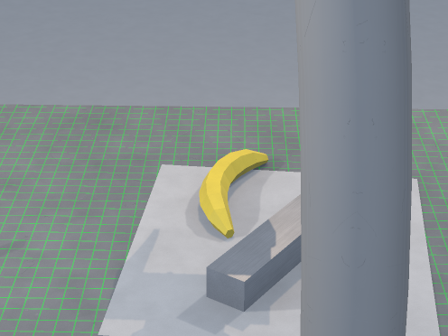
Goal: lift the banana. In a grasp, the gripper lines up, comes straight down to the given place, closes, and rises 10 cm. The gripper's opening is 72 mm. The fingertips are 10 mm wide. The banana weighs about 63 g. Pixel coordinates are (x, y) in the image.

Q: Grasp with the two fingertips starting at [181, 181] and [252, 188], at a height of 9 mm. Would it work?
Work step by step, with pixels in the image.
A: Way in: clear.
The fingers overlap it by 15 mm from their tips.
Width at the pads: 28 mm
Once gripped, the pads press on it head-on.
Weight: about 63 g
Center of mass: [224, 183], 8 mm horizontally from the middle of where it's gripped
The pads can hold that.
Answer: Yes.
